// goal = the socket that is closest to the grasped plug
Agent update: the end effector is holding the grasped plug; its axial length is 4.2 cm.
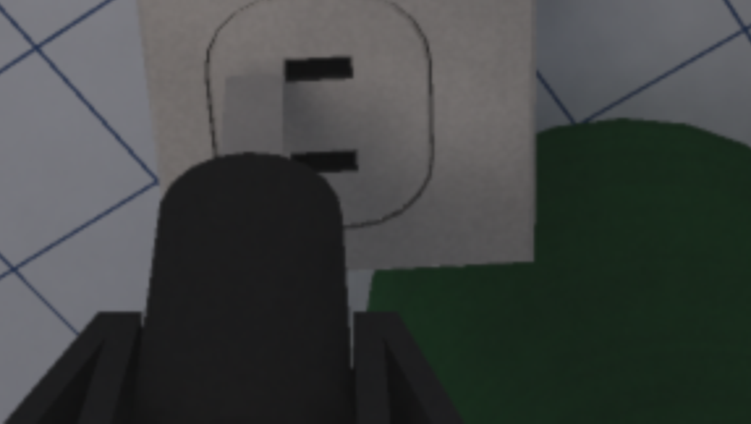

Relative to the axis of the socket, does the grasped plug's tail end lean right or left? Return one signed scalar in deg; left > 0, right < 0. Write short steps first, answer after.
Tip at (256,122)
30 mm back along its center line: (248,365)
If it were straight, that would be at (238,333)
The difference has a component of 10.8 px right
At about 11.44 px/mm, that's 10.8 / 11.44 = 0.9 mm
Its tail end leans asin(0.9 / 30) = 2° that way, so its tip points left
Answer: -2

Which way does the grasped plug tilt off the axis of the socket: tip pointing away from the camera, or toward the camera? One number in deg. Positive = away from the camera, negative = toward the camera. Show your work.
If it were straight, the grasped plug would be seen about 36° from end-on
It's seen about 43° from end-on
Its tail end leans 43 - 36 = 7° away from the camera, so its tip points toward the camera
Answer: -7

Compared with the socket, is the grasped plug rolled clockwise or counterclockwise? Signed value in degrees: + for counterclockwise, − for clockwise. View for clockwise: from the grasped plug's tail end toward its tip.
-3
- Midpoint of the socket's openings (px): (321,116)
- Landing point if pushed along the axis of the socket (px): (257,110)
